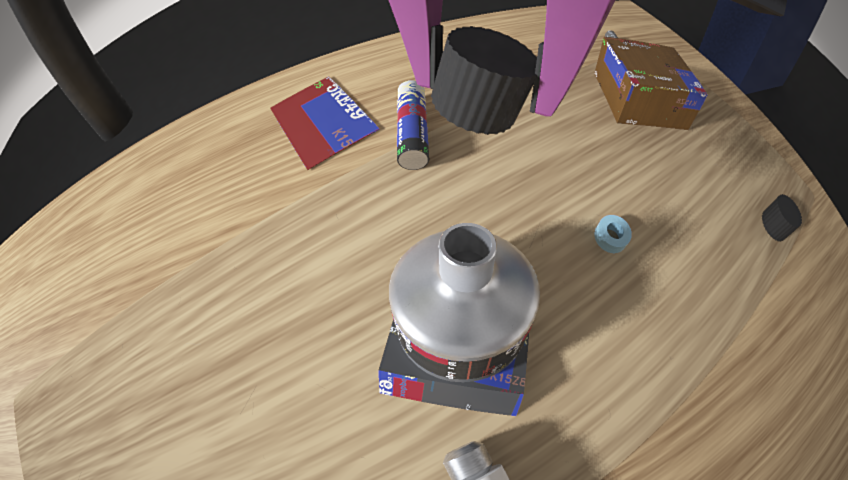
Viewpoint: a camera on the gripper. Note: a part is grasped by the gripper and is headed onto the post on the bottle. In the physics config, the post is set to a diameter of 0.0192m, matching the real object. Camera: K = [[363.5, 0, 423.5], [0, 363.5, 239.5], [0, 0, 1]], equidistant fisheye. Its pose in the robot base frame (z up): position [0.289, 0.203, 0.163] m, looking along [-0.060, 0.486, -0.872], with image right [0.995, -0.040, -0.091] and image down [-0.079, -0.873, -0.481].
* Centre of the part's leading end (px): (474, 104)
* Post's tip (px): (467, 243)
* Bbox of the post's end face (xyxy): [438, 222, 497, 267]
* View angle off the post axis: 40°
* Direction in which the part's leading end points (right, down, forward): [-0.20, 0.50, 0.84]
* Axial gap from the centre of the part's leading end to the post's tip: 40 mm
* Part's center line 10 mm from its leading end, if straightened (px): (475, 73)
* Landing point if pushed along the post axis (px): (469, 201)
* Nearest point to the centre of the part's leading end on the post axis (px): (473, 141)
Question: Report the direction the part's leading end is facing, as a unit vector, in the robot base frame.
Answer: [-0.29, -0.02, -0.96]
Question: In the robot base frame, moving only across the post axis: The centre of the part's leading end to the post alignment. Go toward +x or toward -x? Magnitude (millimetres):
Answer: 3 mm -x
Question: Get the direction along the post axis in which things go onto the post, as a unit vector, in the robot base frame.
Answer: [-0.05, -0.19, -0.98]
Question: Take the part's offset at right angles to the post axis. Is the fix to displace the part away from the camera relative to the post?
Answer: No
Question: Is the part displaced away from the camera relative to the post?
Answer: Yes
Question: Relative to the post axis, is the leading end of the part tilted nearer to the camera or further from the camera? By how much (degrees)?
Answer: 8° further
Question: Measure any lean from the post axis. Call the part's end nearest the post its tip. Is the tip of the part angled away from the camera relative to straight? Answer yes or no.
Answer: yes
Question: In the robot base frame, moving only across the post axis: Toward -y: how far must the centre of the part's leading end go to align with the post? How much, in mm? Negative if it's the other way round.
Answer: +19
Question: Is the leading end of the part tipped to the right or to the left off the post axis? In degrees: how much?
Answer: 15° left
